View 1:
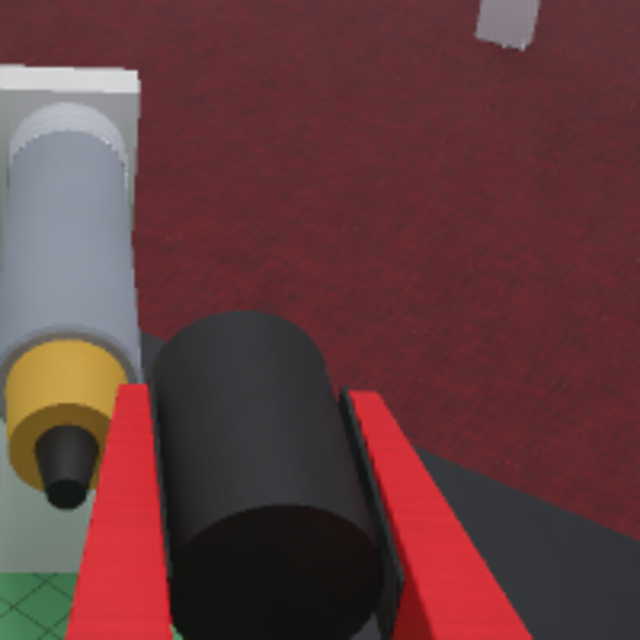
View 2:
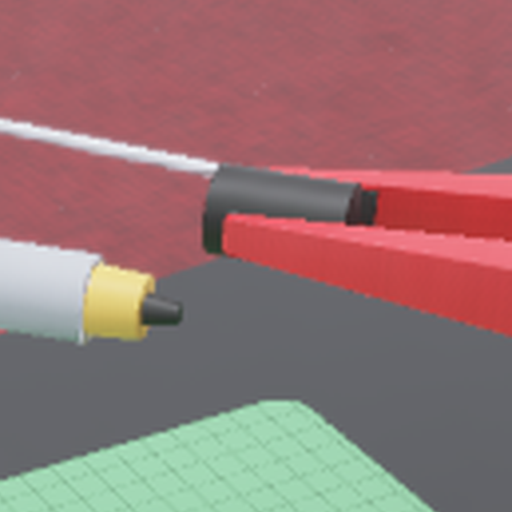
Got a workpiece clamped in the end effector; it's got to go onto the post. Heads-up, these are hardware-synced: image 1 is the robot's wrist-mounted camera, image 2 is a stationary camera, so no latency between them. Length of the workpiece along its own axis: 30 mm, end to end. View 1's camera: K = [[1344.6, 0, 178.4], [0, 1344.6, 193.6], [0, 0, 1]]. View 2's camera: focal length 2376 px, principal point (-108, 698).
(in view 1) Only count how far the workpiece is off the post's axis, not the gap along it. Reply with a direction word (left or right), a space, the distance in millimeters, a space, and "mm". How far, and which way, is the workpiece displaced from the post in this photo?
right 19.7 mm
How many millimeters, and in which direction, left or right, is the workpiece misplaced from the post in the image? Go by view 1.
19.7 mm, right
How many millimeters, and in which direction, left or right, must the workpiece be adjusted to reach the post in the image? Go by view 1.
19.7 mm, left
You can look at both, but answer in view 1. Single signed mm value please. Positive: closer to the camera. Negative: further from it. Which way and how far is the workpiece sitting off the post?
14.4
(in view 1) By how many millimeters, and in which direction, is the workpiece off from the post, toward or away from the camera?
14.4 mm toward the camera
